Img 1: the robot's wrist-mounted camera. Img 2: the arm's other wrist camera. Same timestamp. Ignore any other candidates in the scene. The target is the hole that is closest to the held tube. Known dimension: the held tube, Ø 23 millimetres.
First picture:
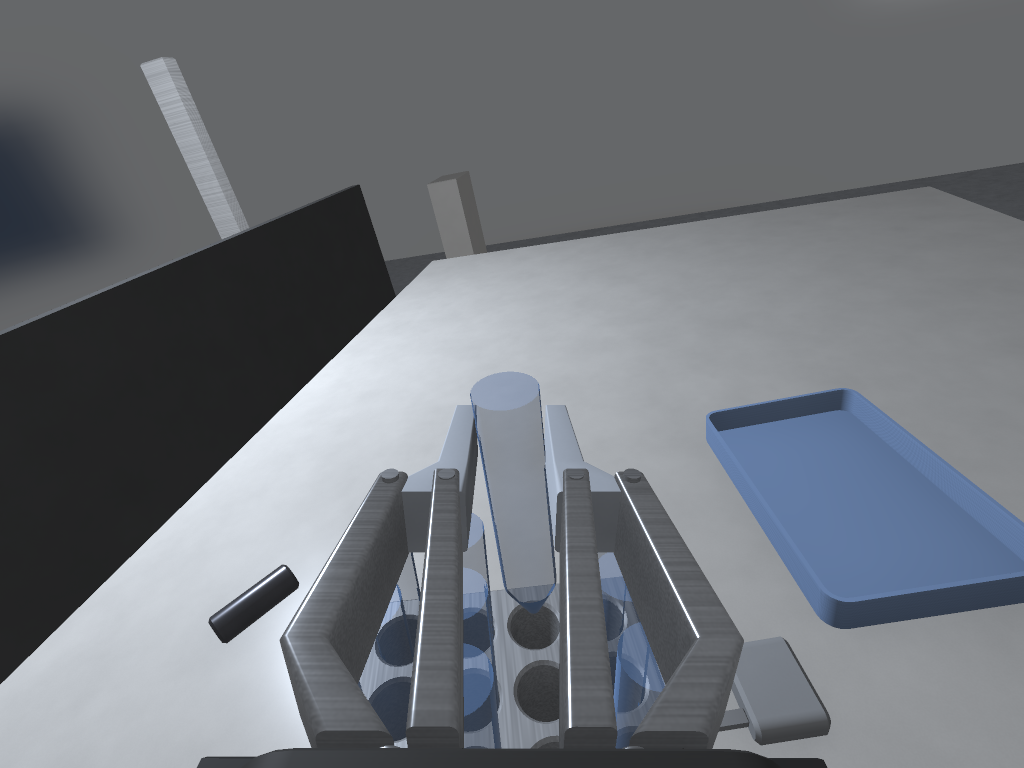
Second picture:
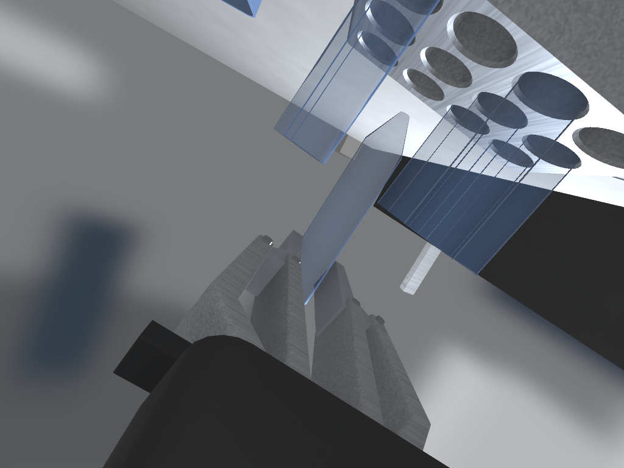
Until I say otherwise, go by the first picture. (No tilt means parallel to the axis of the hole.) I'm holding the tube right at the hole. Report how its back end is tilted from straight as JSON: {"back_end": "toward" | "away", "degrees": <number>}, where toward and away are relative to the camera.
{"back_end": "toward", "degrees": 4}
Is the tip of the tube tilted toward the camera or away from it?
away
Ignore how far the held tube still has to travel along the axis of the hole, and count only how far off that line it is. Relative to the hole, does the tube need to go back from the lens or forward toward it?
Back from the lens, 5 mm.
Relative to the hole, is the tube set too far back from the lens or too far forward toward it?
Too far forward toward the lens, 5 mm.
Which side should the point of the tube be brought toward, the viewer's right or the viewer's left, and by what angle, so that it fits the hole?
The viewer's left, 3°
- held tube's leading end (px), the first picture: (533, 607)
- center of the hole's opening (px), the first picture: (534, 624)
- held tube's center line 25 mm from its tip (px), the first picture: (528, 571)
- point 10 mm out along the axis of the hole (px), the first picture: (534, 610)
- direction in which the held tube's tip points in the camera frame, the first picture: [0.11, 0.85, 0.52]
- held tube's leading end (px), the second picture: (404, 114)
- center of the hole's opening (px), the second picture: (423, 85)
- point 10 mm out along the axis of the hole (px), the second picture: (411, 101)
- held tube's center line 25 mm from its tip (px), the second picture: (378, 155)
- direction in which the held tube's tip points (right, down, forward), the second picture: [0.53, -0.84, -0.14]
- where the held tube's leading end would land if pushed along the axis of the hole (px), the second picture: (427, 83)
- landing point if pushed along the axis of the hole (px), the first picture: (534, 634)
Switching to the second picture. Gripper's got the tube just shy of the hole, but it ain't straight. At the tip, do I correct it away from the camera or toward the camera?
Toward
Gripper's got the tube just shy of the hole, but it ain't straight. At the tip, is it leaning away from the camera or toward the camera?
Away
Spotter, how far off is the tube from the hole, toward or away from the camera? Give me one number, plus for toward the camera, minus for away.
+5 mm
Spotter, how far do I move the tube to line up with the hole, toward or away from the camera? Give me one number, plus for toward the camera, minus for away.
-5 mm
